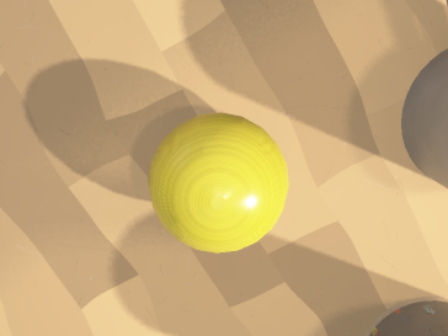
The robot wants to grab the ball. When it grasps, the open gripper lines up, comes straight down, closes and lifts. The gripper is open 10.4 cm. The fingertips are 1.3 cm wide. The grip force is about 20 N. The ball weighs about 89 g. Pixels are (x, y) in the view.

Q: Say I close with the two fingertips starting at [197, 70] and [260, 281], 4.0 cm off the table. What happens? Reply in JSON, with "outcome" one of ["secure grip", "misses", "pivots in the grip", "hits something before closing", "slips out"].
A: {"outcome": "secure grip"}
